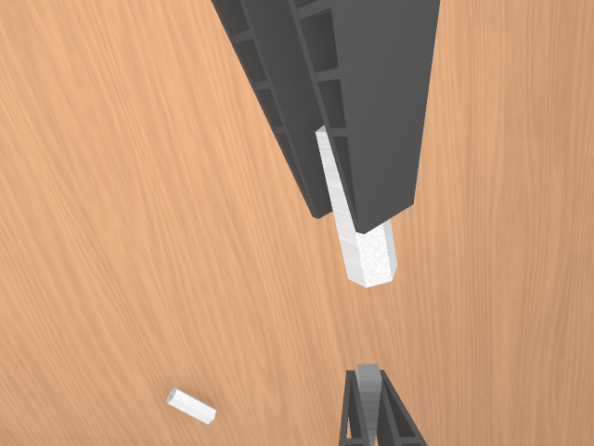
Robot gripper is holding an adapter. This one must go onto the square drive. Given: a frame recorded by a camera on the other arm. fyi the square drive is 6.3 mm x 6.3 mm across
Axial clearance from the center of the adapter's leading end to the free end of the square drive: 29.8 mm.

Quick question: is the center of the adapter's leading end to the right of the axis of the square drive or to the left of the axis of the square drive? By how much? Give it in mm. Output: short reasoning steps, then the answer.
Leading end at (372, 273), square drive at (369, 371)
Gap along the axis ≈ 29.8 mm
Pushed straight on, it lands at (366, 353)
Its miss has a component of 4.2 px left
Scale that way ≈ 3.36 px/mm
Offset = 4.2 / 3.36 = 1.2 mm
Final answer: 1.2 mm left

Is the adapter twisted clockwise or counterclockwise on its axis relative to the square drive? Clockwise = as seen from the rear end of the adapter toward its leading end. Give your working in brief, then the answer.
Across its leading end, its midline runs from (356, 283) to (387, 262)
Matched to the square drive, that would run from (351, 277) to (394, 268)
So it's rolled about 35° counterclockwise
Final answer: counterclockwise

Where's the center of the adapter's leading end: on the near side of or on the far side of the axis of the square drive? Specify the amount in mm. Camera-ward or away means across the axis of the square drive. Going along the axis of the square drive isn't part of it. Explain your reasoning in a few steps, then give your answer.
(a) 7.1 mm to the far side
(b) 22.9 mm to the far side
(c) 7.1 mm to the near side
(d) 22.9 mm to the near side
Leading end at (372, 273), square drive at (369, 371)
Gap along the axis ≈ 29.8 mm
Pushed straight on, it lands at (366, 353)
Its miss has a component of 17.3 px to the far side
Scale that way ≈ 2.44 px/mm
Offset = 17.3 / 2.44 = 7.1 mm
Final answer: a

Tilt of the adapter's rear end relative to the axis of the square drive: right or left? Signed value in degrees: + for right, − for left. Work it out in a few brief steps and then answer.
Leading end at (372, 273)
10 mm back along its center line: (367, 242)
If it were straight, that would be at (375, 241)
The difference has a component of 8.1 px left
At about 3.79 px/mm, that's 8.1 / 3.79 = 2.1 mm
Its rear end leans asin(2.1 / 10) = 12° that way, so its leading end points right
Final answer: -12

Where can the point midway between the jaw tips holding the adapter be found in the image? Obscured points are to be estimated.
(360, 210)

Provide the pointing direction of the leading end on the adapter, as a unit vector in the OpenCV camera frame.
[0.24, 0.88, 0.41]
